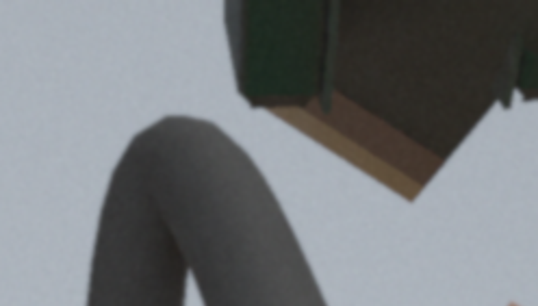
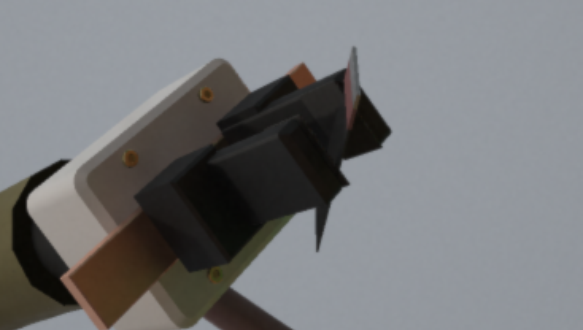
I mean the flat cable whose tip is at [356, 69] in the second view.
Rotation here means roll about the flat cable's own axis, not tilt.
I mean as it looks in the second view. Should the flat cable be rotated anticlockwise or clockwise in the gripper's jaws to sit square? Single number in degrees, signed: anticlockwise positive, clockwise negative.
-33
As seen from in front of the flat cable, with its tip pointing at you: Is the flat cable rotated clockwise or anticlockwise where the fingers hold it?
Anticlockwise
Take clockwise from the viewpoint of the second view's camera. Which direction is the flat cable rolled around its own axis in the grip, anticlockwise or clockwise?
Anticlockwise
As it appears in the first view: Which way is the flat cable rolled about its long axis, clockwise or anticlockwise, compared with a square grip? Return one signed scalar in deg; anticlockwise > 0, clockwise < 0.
-33
